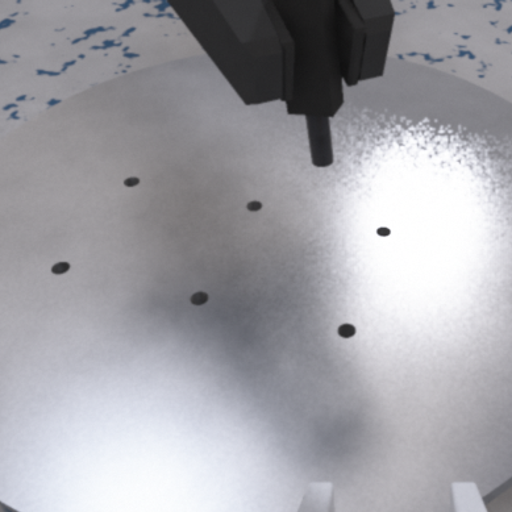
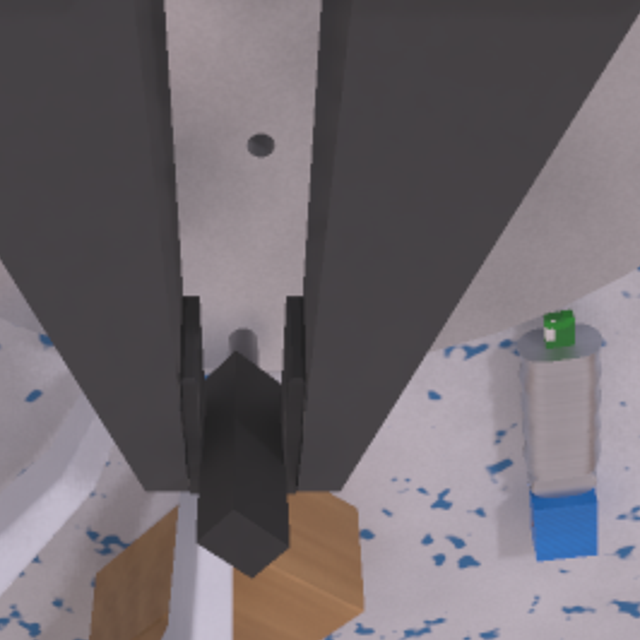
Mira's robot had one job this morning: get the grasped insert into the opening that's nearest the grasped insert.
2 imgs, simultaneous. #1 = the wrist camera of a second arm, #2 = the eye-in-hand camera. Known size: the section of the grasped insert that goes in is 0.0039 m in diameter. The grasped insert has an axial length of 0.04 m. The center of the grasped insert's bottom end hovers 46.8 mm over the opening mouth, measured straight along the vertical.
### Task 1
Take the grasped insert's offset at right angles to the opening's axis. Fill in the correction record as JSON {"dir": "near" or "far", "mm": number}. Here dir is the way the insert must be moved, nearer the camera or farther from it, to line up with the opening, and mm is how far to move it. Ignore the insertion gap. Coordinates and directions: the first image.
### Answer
{"dir": "near", "mm": 0.8}
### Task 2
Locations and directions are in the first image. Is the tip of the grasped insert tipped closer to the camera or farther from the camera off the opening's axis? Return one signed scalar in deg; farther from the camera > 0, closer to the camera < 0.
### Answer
-9.1
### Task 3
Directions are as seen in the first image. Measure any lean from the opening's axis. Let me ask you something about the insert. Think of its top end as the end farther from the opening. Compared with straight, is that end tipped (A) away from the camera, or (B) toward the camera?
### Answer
A
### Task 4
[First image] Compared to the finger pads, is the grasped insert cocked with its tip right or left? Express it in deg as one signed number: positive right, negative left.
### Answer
0.0
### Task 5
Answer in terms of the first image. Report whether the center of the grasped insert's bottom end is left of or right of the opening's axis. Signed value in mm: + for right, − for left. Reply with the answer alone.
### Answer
-3.1
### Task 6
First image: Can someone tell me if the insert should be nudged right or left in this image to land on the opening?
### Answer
It should be nudged right.
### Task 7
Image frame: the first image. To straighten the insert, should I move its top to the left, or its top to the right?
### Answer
Top to the right
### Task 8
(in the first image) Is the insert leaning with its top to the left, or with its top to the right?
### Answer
Top to the left
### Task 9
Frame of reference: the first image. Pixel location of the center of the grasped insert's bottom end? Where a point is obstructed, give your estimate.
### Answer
[322, 162]
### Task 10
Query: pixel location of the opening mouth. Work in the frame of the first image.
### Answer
[346, 330]
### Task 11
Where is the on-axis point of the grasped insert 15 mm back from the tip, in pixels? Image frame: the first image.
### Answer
[311, 73]
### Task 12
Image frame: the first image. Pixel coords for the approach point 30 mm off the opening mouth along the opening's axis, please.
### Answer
[343, 236]
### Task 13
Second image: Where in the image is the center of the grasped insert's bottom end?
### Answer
[243, 340]
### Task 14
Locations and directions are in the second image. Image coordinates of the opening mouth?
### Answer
[260, 145]
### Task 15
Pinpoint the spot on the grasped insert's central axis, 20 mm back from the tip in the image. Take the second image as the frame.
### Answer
[243, 432]
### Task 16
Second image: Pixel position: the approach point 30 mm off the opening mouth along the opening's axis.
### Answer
[261, 269]
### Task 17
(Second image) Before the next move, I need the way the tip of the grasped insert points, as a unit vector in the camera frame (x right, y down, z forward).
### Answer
[0.00, -0.61, 0.79]
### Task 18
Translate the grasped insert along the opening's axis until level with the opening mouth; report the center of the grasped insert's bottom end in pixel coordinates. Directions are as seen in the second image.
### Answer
[244, 134]
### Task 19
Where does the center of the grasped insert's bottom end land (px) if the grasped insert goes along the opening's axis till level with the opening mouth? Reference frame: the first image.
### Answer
[333, 328]
